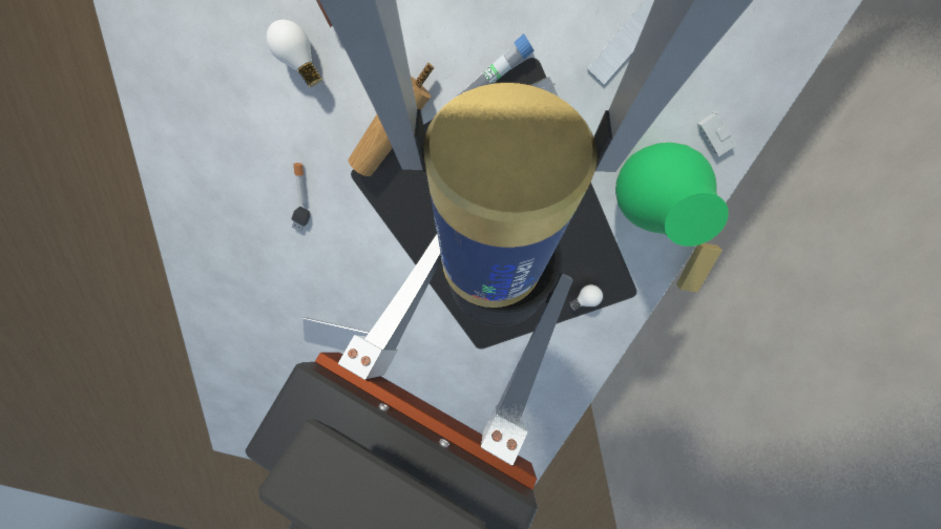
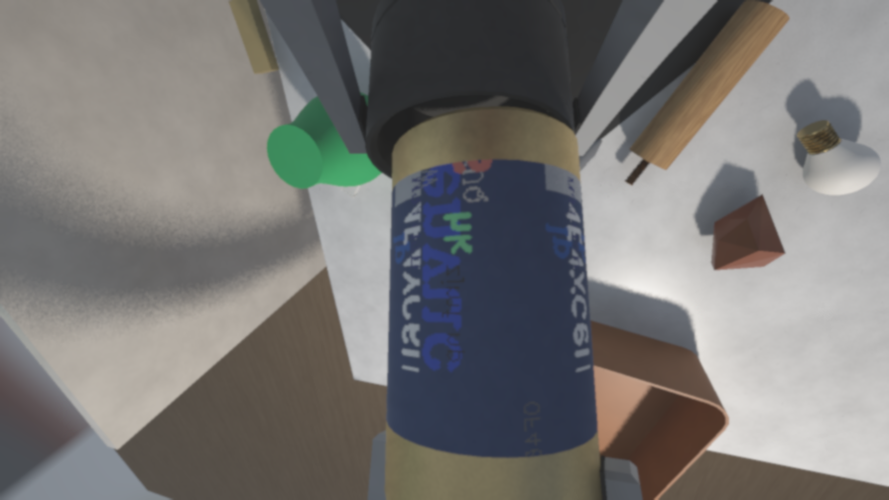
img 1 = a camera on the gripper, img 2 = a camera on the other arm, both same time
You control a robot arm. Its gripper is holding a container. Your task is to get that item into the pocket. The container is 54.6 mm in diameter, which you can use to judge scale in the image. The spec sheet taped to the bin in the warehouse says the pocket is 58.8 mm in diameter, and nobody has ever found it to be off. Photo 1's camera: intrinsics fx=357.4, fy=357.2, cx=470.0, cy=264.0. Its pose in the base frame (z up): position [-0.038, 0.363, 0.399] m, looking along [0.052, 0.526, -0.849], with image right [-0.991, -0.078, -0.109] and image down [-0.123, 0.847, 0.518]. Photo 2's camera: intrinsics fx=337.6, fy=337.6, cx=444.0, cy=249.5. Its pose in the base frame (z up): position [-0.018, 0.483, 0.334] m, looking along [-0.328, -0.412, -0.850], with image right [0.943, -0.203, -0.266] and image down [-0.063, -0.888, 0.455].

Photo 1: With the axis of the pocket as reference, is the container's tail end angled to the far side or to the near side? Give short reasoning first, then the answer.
Leading end at (491,260)
50 mm back along its center line: (499,214)
If it were straight, that would be at (497,218)
The difference has a component of 4.8 px to the far side
At about 2.11 px/mm, that's 4.8 / 2.11 = 2.3 mm
Its tail end leans asin(2.3 / 50) = 3° that way, so its leading end points to the near side
Answer: Far side
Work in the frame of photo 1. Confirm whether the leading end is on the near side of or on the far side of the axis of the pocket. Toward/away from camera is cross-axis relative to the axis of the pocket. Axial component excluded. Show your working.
Photo 1: leading end at (491,260), pocket at (503,255)
Photo 2: leading end at (482,153), pocket at (467,157)
Let g be the gap along the axis, d the offset away from photo 1's camera, and s the offset to the right in photo 1
s ≈ -5.7 mm
In photo 1 it looks -4.2 mm out along the axis: 0.38 g + 0.93 d + 0.03 s = -4.2
In photo 2 it looks -0.9 mm out along the axis: 0.89 g + 0.45 d + 0.09 s = -0.9
Solving: g = 2.2 mm, d = -5.2 mm
Answer: Near side
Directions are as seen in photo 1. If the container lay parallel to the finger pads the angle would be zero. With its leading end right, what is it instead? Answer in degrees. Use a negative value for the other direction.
-2
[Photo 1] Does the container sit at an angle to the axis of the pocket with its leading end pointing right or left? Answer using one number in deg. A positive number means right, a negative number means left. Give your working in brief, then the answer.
Leading end at (491,260)
50 mm back along its center line: (499,214)
If it were straight, that would be at (497,218)
The difference has a component of 0.6 px right
At about 2.37 px/mm, that's 0.6 / 2.37 = 0.3 mm
Its tail end leans asin(0.3 / 50) = 0° that way
Answer: 0
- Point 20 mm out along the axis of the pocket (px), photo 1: (506,240)
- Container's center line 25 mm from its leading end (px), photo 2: (484,233)
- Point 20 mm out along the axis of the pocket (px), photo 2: (468,215)
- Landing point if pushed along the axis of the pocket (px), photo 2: (482,147)
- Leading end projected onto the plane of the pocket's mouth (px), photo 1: (491,262)
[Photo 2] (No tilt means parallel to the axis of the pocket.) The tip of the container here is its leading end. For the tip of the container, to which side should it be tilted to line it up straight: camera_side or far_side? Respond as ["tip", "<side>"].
["tip", "far_side"]
